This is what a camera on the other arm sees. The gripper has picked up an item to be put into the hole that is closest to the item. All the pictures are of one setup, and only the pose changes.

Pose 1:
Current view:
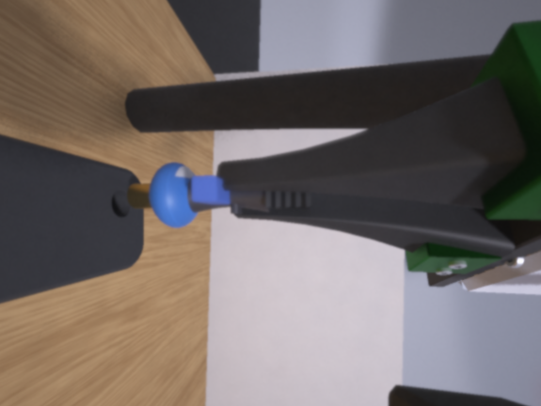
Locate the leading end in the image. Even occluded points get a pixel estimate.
(134, 196)
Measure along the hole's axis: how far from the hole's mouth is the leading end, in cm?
0.54 cm

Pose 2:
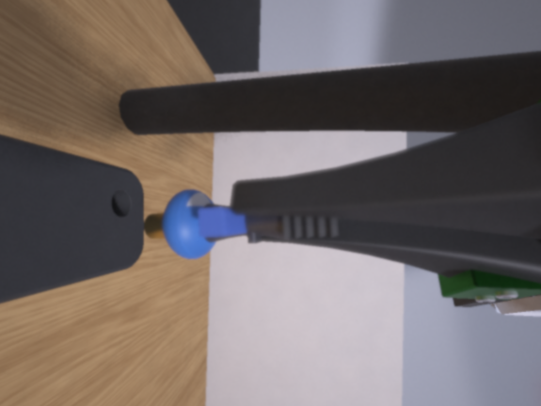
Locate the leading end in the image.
(152, 226)
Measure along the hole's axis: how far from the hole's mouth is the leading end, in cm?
1.19 cm

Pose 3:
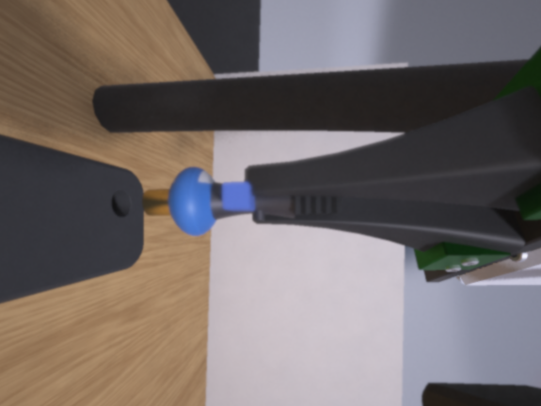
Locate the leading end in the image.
(148, 202)
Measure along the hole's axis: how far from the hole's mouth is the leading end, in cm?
1.20 cm

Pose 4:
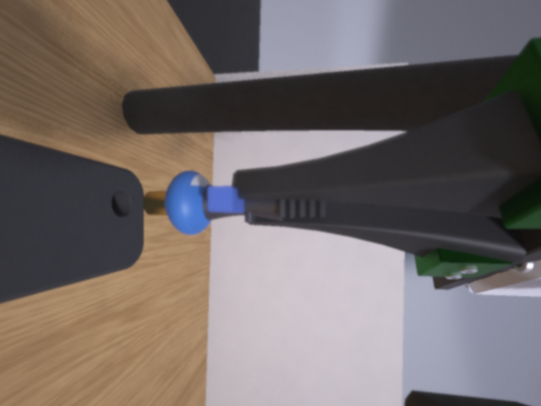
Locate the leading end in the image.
(150, 203)
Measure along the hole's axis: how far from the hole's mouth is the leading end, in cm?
0.89 cm

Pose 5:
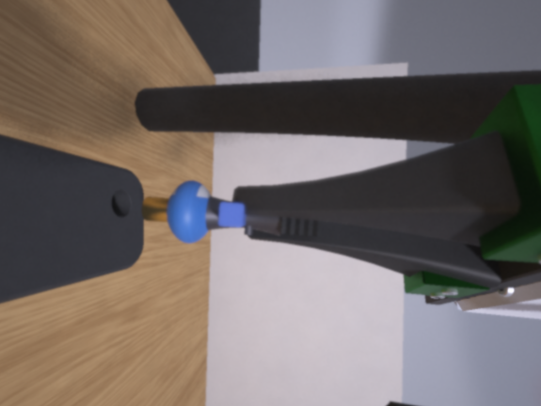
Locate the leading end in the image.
(147, 208)
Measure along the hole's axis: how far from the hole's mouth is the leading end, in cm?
0.83 cm

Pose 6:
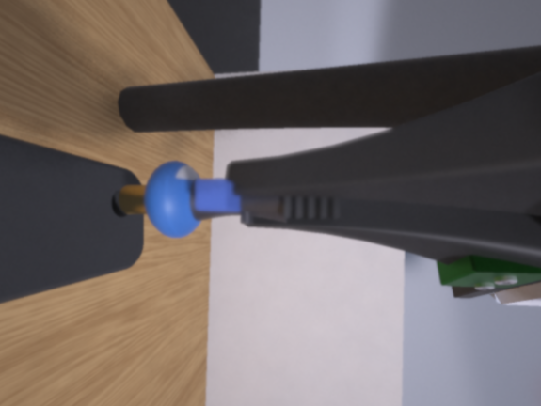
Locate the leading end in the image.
(128, 199)
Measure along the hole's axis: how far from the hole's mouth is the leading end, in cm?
1.08 cm

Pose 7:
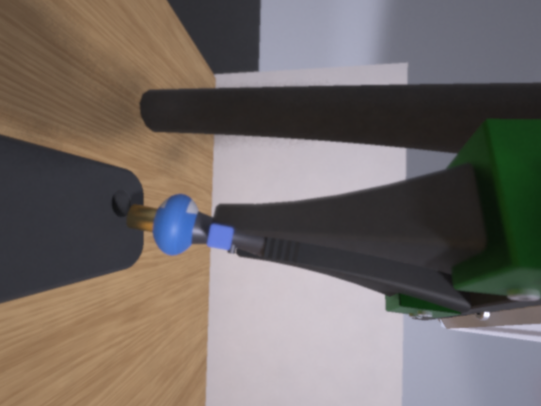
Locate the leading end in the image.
(131, 215)
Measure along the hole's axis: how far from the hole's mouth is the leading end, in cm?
0.45 cm

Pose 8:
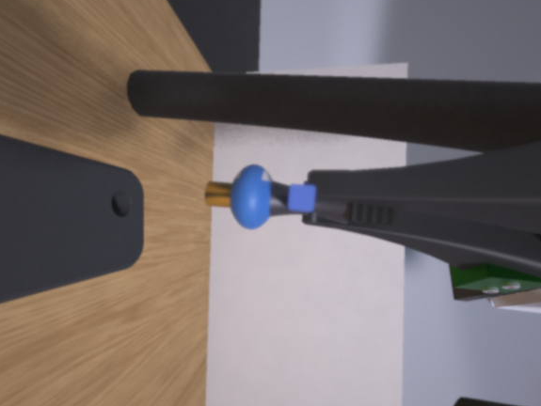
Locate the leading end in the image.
(208, 193)
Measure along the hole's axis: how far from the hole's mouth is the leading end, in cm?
2.59 cm
